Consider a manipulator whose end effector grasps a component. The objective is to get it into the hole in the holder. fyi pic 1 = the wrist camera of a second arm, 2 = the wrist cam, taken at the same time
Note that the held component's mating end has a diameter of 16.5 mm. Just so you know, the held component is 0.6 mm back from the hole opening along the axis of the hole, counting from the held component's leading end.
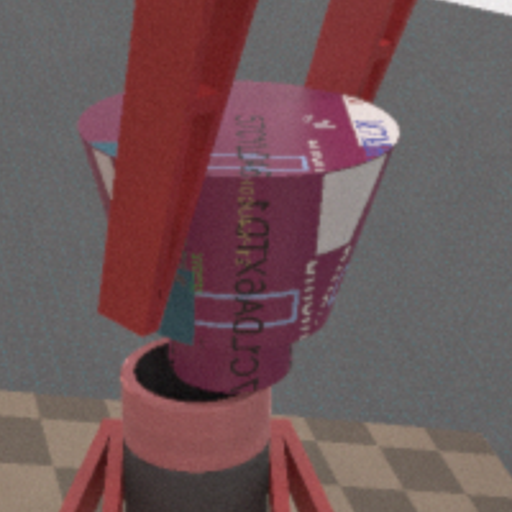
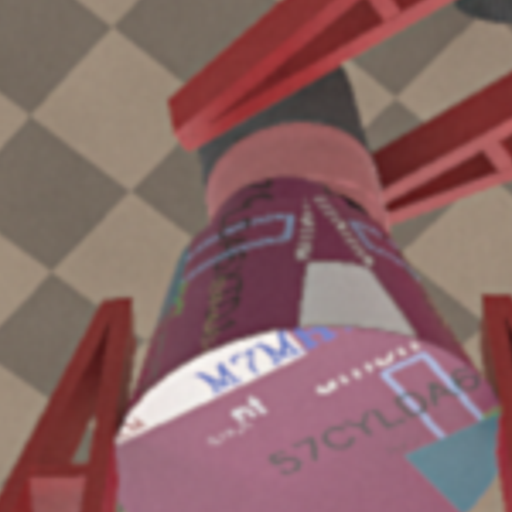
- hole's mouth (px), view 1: [196, 369]
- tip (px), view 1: [230, 364]
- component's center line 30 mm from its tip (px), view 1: [237, 150]
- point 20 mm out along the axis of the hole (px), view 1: [196, 233]
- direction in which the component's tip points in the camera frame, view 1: [-0.02, 0.89, 0.45]
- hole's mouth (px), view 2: [303, 244]
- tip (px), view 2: [281, 226]
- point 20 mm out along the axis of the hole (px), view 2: [331, 374]
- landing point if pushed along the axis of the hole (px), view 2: [280, 223]
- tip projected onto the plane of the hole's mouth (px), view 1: [230, 368]
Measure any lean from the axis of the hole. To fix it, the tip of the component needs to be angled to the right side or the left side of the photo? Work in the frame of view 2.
It needs to be angled to the left side.
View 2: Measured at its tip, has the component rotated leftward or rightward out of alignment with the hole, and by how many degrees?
Rightward, 3°
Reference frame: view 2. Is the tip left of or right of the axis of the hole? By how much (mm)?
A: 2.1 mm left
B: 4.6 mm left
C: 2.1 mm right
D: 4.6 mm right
A
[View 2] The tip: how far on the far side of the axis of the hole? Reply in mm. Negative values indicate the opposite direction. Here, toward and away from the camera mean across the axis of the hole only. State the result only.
-4.1
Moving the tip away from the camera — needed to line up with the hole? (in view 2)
yes
